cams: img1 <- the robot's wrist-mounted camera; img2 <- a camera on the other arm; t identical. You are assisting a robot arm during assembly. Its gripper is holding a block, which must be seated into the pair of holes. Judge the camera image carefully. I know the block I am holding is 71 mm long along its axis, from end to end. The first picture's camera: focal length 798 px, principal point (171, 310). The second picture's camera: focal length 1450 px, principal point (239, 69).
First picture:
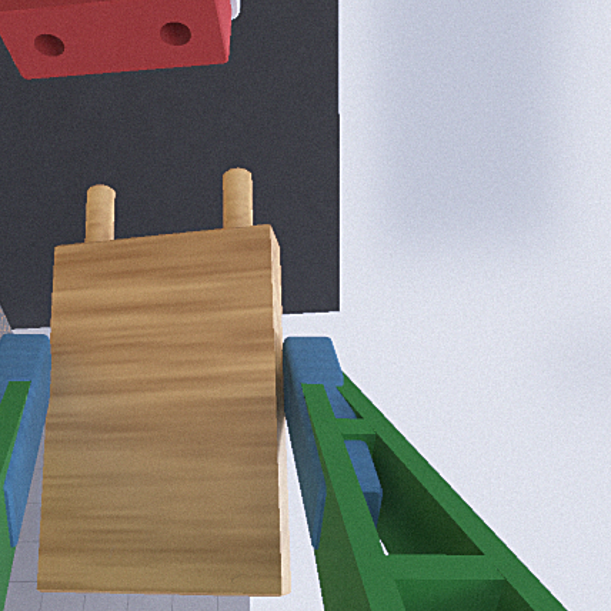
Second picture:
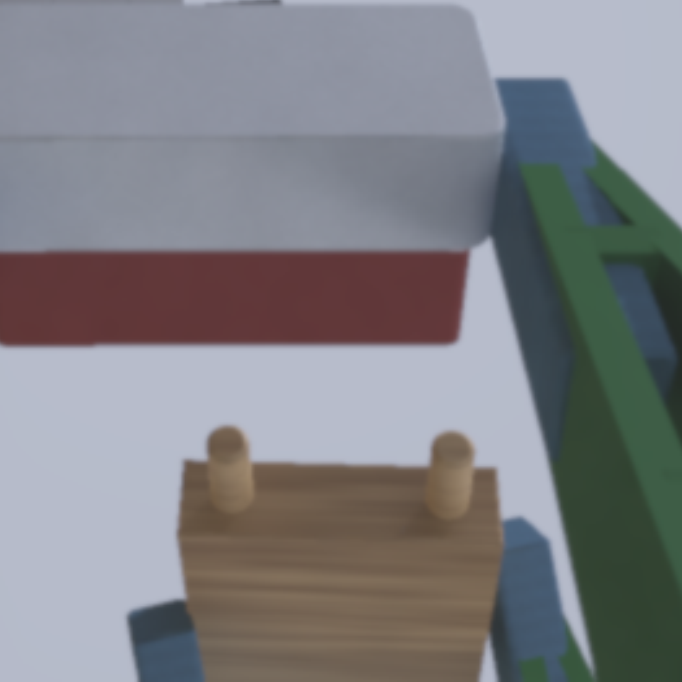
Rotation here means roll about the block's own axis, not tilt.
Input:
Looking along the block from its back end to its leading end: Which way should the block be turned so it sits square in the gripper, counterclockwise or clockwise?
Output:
Clockwise

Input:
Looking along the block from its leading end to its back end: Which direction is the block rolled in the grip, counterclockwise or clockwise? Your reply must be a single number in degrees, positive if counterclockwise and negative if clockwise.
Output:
-16
